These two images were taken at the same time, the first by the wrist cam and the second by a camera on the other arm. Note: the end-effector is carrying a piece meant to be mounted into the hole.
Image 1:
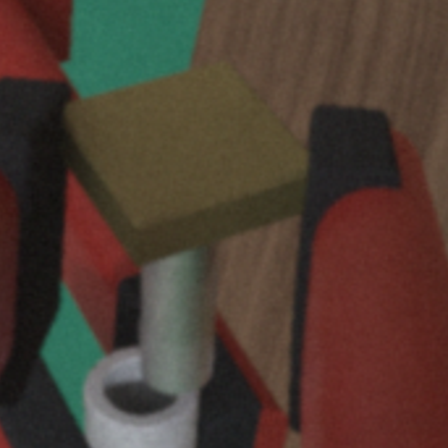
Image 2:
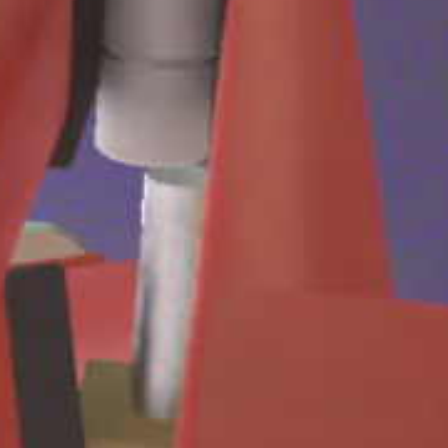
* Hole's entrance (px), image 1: (141, 385)
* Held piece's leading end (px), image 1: (176, 367)
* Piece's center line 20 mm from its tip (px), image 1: (182, 228)
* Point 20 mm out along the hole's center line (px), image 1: (145, 249)
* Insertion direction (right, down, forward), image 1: [-0.07, 0.79, 0.61]
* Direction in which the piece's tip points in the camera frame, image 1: [-0.07, 0.79, 0.61]
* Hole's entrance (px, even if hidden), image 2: (153, 149)
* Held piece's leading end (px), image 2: (181, 175)
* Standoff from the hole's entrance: 3.2 mm
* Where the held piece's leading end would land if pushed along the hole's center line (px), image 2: (184, 146)
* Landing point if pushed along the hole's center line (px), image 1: (175, 387)

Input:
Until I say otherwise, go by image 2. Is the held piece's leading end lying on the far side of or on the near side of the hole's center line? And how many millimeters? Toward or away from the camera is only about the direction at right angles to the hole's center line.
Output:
1.7 mm to the far side

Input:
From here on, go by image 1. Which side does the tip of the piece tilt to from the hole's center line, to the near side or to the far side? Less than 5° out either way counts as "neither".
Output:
neither
